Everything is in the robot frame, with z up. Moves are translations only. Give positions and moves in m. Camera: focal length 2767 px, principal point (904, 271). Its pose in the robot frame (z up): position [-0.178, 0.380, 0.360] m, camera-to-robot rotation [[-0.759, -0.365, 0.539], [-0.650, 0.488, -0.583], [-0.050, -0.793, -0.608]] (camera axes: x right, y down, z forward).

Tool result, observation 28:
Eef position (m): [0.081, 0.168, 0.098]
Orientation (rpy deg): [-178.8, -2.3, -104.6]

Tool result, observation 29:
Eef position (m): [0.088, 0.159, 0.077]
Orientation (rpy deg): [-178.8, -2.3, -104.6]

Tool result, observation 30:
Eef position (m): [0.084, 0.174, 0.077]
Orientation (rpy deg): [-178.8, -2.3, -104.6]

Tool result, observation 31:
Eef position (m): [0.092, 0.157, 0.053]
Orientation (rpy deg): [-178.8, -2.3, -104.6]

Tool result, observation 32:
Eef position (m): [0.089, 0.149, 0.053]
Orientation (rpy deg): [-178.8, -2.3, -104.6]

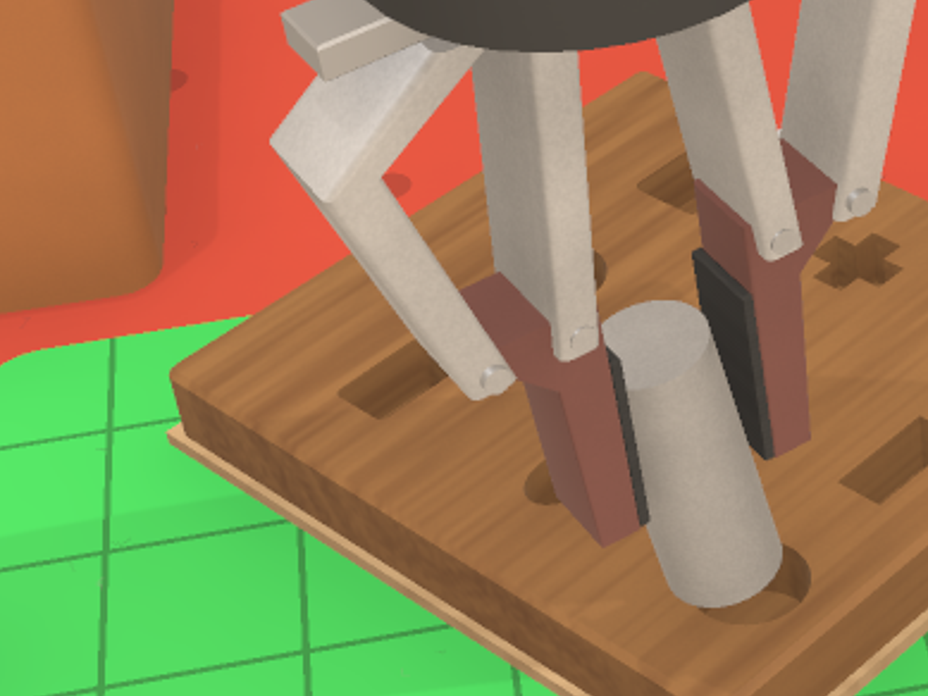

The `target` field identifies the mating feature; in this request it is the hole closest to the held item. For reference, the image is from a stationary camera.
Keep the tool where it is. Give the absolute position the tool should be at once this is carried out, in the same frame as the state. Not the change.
[0.089, 0.149, 0.053]
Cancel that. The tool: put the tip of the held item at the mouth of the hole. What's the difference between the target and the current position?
[-0.001, -0.005, -0.008]
